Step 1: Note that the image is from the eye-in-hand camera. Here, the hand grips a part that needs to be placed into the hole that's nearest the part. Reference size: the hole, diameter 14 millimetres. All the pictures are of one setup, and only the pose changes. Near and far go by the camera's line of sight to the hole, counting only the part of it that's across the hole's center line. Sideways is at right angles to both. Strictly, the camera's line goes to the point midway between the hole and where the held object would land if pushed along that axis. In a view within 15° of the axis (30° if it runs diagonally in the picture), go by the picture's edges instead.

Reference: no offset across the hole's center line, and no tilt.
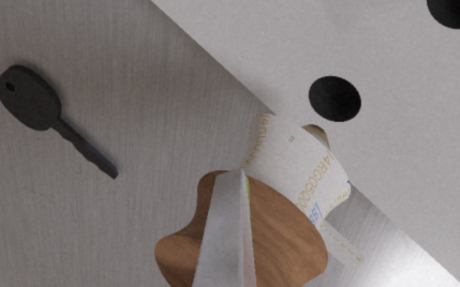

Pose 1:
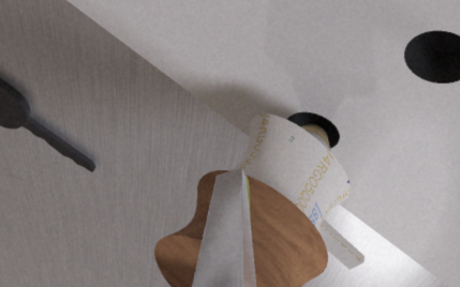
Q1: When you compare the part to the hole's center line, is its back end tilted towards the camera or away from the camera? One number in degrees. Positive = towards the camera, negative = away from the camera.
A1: 11

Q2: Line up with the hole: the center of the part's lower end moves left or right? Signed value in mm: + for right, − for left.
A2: -1

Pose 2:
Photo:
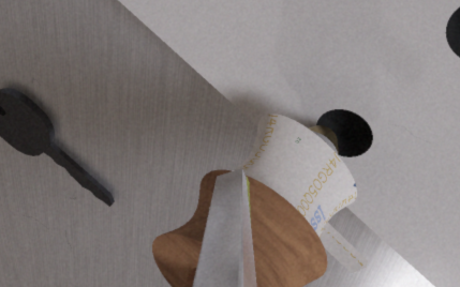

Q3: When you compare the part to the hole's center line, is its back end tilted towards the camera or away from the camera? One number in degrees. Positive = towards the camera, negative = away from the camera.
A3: -2

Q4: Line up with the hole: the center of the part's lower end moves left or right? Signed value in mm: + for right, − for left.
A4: 4

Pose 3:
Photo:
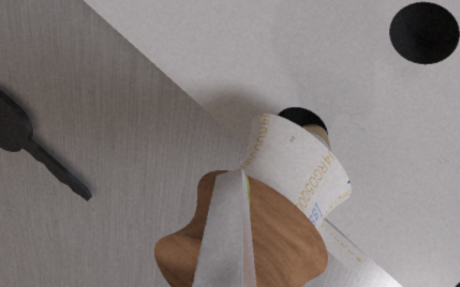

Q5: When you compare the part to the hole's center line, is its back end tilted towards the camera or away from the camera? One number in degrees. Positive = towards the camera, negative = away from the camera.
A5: 0

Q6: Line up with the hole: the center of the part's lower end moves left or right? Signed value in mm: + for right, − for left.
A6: -4

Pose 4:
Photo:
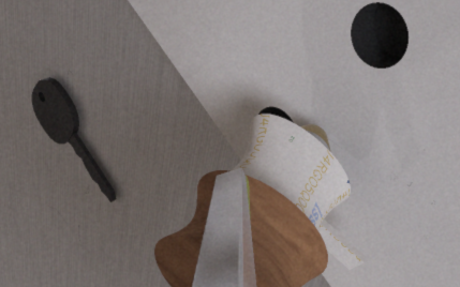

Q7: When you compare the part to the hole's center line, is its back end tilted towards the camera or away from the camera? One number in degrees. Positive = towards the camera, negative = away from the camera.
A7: 5

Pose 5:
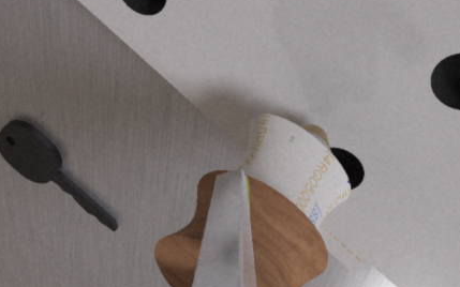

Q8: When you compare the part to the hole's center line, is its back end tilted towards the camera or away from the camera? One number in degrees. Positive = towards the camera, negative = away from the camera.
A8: -1

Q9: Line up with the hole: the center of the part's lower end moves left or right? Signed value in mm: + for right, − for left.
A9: 9

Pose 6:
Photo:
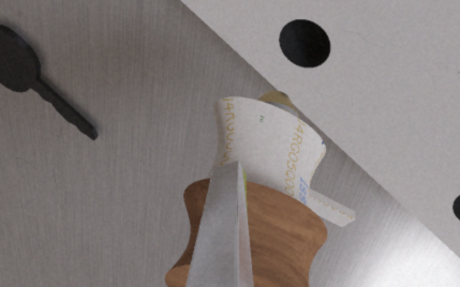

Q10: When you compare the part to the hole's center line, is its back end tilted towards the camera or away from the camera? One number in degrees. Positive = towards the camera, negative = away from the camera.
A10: -5

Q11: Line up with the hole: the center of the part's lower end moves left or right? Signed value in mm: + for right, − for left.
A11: -2

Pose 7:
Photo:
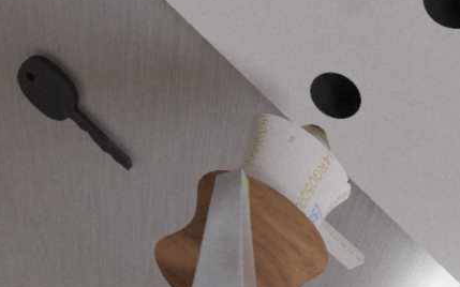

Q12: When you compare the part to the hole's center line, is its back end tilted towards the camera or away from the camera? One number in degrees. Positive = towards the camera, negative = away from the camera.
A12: 2

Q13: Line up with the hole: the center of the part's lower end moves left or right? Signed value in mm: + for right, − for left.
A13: -1
